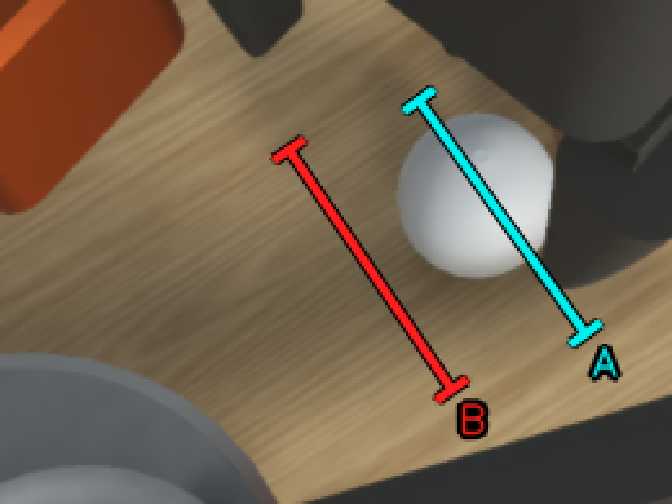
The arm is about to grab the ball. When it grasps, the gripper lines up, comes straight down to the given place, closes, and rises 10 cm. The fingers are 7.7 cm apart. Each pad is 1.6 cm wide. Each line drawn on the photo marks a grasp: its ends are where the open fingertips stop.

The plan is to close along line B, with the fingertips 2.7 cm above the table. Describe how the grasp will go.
The fingers miss it, and close on air.
